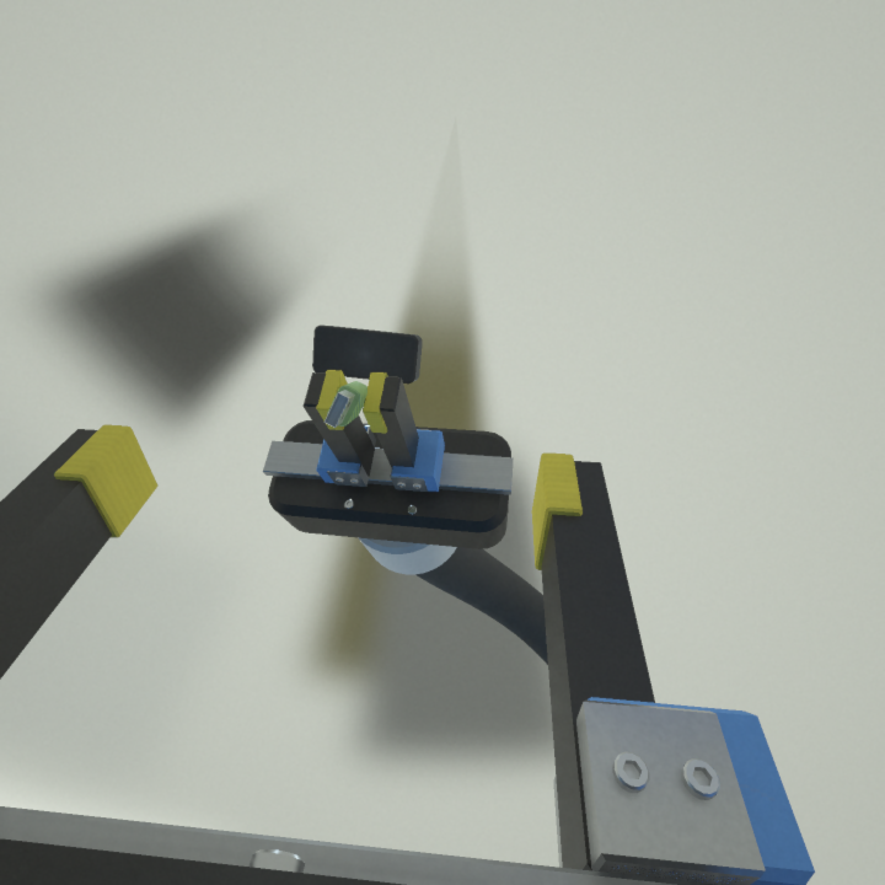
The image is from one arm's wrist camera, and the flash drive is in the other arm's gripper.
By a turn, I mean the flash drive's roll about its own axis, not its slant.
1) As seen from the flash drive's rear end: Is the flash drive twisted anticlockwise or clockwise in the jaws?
anticlockwise
